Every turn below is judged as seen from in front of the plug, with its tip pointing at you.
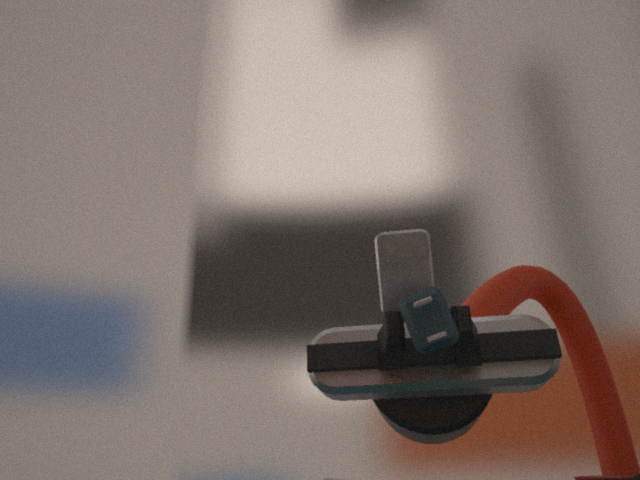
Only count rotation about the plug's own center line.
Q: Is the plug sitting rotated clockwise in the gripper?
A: no
